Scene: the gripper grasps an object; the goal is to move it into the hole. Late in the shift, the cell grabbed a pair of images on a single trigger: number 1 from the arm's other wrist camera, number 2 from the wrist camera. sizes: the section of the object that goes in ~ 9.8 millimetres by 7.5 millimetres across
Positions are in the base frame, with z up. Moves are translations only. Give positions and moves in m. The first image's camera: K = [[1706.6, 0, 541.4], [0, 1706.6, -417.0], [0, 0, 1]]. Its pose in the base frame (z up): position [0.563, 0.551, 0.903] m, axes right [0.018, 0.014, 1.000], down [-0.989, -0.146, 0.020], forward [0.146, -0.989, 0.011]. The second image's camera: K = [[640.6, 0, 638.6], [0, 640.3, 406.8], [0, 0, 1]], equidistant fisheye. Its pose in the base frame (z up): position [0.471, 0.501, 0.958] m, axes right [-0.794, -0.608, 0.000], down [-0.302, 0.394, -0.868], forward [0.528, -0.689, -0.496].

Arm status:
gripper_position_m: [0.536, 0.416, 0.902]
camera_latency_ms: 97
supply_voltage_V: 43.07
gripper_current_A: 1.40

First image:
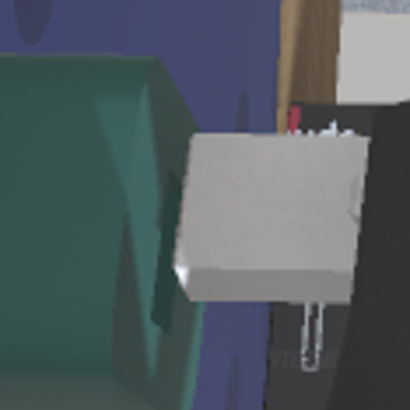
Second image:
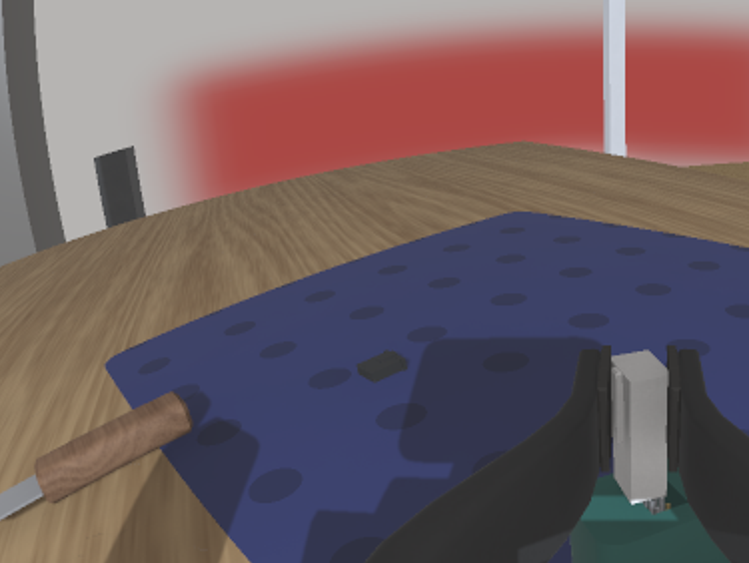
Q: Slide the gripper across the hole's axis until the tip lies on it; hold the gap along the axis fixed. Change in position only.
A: [-0.003, -0.002, 0.000]

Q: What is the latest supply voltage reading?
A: 43.07 V

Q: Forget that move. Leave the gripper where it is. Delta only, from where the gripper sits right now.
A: [0.000, 0.000, 0.000]
